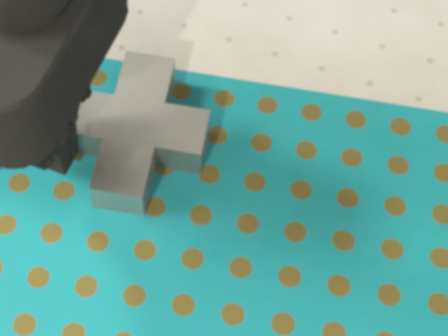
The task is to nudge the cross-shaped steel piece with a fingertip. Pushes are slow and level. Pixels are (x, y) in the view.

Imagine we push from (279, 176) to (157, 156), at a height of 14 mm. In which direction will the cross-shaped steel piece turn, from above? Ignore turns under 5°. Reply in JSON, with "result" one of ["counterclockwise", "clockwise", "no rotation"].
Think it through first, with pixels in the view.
In the view, it goes mostly left.
The center of mass is at (134, 130).
The push's line passes below the center of mass.
Pushing left, below the center of mass, turns it clockwise.
Answer: {"result": "clockwise"}
